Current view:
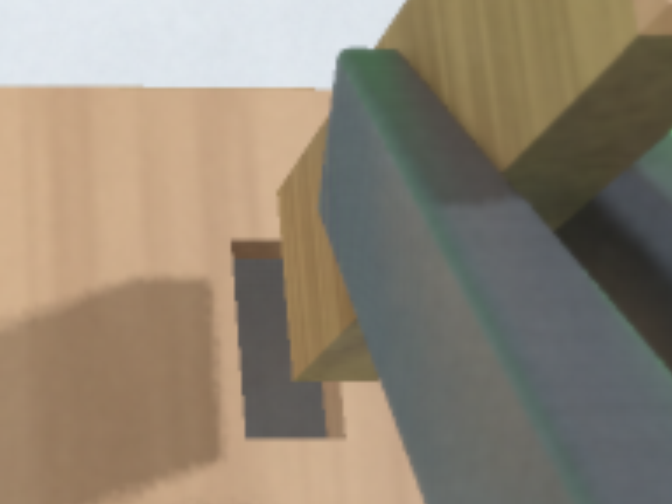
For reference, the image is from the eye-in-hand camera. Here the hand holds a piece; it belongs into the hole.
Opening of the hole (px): (287, 337)
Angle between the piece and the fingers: 45°
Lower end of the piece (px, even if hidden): (322, 288)
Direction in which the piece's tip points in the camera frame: [-0.05, 0.36, 0.93]

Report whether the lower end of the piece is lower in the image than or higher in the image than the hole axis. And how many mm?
Higher, 0.9 mm

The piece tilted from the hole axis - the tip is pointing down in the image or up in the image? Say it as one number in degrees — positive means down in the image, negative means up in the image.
0
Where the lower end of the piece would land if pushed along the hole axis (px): (286, 328)
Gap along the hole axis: 14.0 mm
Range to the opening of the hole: 17.9 cm

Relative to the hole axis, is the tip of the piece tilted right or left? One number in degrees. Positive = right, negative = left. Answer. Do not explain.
0
